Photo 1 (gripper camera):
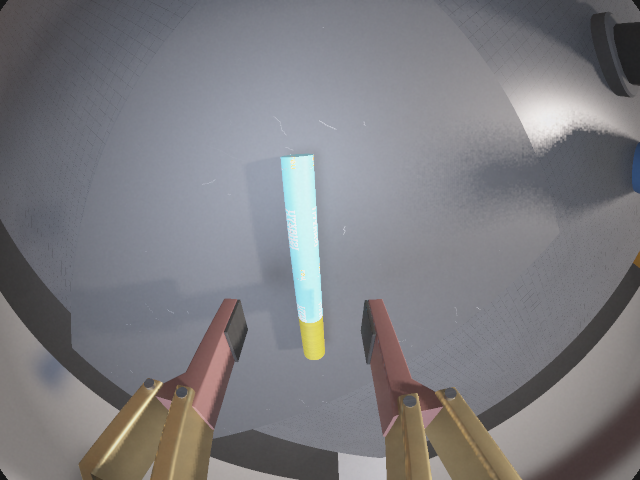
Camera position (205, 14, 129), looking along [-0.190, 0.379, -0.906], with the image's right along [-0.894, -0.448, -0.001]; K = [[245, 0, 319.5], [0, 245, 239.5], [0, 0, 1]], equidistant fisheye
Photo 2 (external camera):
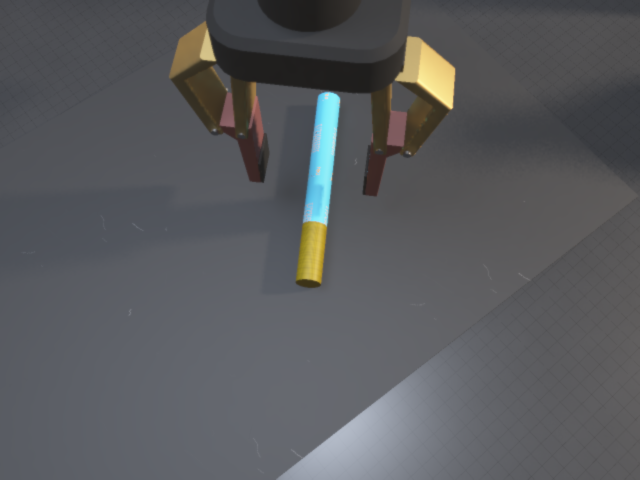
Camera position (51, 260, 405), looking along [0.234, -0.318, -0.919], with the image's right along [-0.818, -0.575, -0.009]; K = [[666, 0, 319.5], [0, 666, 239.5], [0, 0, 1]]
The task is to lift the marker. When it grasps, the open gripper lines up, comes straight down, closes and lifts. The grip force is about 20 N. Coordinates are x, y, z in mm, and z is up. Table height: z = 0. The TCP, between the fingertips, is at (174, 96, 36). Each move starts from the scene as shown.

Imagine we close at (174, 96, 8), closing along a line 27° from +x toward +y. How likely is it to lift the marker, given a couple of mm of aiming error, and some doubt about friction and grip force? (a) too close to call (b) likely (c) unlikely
b

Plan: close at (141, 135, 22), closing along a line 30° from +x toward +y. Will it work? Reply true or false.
false

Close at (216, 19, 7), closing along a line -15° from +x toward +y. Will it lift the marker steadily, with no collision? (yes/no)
no

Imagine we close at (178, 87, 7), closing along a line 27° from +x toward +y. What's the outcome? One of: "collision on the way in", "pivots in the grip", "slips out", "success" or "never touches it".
success

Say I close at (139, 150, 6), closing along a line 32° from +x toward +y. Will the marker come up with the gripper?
Yes.

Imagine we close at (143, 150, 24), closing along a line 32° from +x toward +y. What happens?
The fingers miss it, and close on air.
